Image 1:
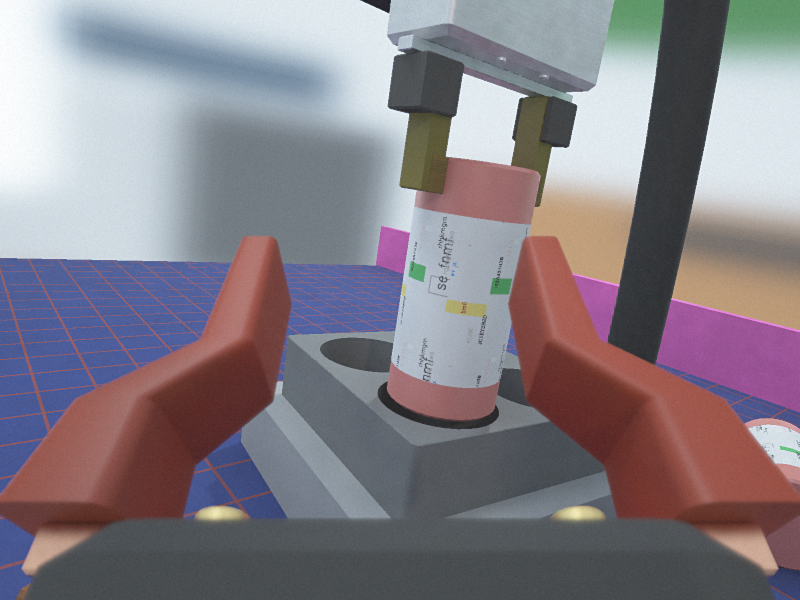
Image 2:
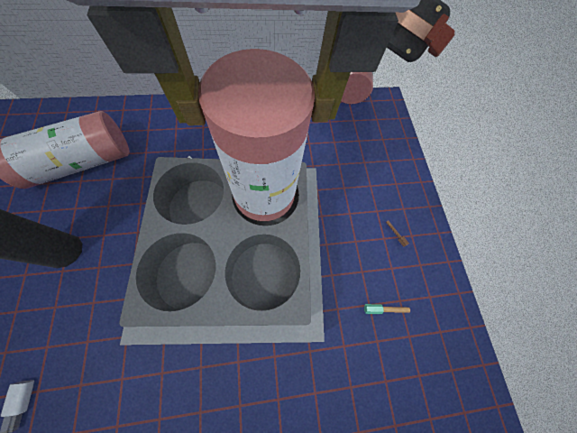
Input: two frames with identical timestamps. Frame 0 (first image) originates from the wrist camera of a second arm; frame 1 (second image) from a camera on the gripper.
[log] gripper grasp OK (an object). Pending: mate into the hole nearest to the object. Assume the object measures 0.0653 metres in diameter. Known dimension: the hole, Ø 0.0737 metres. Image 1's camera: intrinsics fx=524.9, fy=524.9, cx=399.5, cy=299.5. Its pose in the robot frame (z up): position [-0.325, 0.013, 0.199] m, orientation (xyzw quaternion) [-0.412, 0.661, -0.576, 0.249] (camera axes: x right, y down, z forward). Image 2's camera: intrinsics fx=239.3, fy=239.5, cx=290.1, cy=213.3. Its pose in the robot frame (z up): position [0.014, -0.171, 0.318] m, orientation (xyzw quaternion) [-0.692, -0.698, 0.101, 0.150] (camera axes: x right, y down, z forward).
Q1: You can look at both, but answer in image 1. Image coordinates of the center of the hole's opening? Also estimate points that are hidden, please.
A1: [437, 400]
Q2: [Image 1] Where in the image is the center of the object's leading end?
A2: [440, 397]
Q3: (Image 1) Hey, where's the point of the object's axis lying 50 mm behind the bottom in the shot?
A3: [453, 318]
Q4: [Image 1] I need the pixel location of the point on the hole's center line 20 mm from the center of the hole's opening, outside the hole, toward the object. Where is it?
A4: [443, 369]
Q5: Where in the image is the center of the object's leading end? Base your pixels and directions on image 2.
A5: [264, 193]
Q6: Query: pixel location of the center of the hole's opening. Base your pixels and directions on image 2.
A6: [265, 194]
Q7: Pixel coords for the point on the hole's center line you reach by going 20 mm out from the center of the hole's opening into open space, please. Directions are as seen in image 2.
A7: [265, 185]
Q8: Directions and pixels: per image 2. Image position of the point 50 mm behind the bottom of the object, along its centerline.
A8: [262, 169]
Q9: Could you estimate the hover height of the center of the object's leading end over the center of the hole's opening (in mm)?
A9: 1.4 mm
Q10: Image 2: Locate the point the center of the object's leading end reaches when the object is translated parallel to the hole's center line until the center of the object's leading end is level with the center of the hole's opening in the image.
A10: [264, 194]
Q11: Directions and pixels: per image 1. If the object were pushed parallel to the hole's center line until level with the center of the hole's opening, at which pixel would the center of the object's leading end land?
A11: [439, 399]
